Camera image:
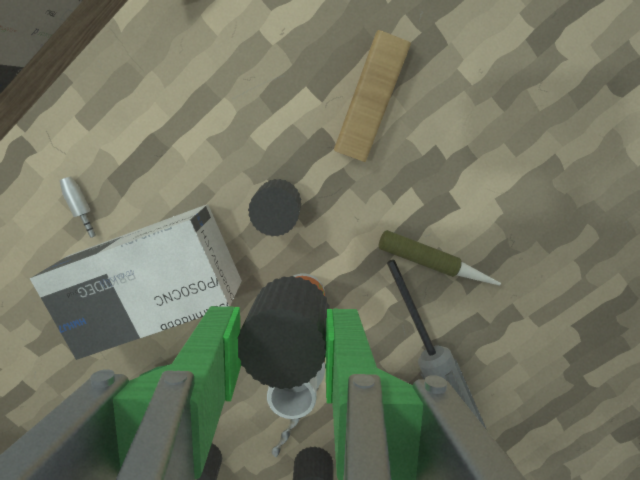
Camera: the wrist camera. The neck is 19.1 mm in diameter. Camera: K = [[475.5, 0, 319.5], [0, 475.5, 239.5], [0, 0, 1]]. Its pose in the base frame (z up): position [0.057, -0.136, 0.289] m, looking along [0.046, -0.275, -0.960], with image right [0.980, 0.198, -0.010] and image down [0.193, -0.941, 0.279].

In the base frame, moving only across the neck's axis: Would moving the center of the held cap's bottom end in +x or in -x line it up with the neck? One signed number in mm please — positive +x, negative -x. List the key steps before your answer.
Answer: Move right ≈ 3.9 mm, along [1.00, 0.07, 0.00]
Move away from the camera ≈ 40.7 mm, along [0.07, -1.00, 0.00]
x: 3.9 × 1.0 + 40.7 × 0.07 = 6.7 mm
=> 6.7
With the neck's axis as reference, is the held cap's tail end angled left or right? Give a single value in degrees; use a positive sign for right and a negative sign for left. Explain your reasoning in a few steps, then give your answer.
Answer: Leading end at (291, 311)
20 mm back along its center line: (283, 340)
If it were straight, that would be at (287, 340)
The difference has a component of 3.7 px left
At about 3.34 px/mm, that's 3.7 / 3.34 = 1.1 mm
Its tail end leans asin(1.1 / 20) = 3° that way, so its leading end points right
=> -3
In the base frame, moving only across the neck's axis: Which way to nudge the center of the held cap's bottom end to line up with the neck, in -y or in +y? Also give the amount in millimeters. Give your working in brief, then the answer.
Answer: Move right ≈ 3.9 mm, along [1.00, 0.07, 0.00]
Move away from the camera ≈ 40.7 mm, along [0.07, -1.00, 0.00]
y: 3.9 × 0.07 + 40.7 × -1.0 = -40.4 mm
=> -y, 40.4 mm
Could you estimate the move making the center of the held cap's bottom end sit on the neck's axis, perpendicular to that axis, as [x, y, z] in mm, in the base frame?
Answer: [6.7, -40.4, 0.0]
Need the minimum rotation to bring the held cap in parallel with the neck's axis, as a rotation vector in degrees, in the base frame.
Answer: [-1, 3, 0]
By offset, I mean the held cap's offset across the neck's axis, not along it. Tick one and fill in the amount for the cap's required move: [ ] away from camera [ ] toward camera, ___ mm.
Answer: Away from camera, 40.7 mm
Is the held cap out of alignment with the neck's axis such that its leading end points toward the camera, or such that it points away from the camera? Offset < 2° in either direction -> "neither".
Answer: neither
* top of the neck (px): (291, 398)
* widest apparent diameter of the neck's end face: 50 px
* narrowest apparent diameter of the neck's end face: 43 px
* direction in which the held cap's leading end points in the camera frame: [0.07, -0.28, 0.96]
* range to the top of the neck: 19.3 cm
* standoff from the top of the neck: 10.0 mm
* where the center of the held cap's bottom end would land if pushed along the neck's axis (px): (293, 300)
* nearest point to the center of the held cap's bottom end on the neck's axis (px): (289, 414)
